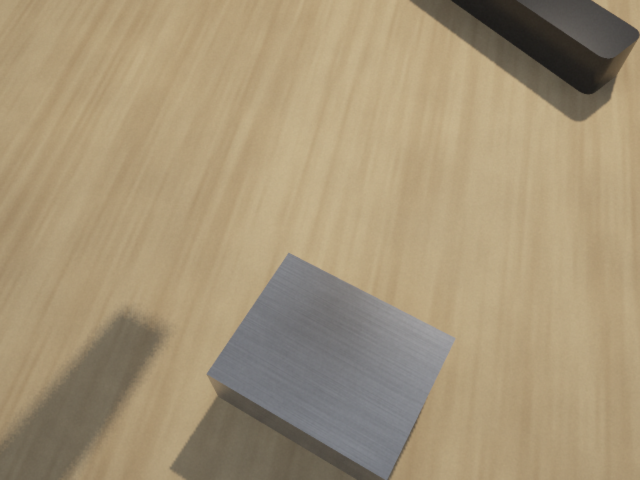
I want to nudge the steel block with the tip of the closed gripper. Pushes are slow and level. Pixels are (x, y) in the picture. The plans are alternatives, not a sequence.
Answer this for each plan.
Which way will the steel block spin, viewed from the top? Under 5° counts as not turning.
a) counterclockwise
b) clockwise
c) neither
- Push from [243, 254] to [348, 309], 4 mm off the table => b
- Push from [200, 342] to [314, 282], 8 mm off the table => b
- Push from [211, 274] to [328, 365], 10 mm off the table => c
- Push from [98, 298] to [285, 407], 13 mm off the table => a
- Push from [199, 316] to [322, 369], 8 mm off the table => c
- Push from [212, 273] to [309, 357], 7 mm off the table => c
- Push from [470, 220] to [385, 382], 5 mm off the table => b
